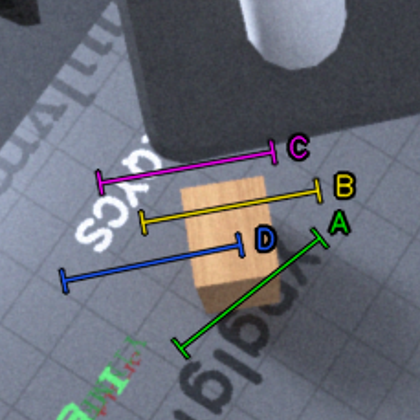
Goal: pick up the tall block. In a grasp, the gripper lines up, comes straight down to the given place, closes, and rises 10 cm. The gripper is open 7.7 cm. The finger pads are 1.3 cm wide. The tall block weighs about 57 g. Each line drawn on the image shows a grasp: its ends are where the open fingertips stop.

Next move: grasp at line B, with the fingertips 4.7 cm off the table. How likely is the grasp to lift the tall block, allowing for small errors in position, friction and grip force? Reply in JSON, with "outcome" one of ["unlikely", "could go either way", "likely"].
{"outcome": "likely"}
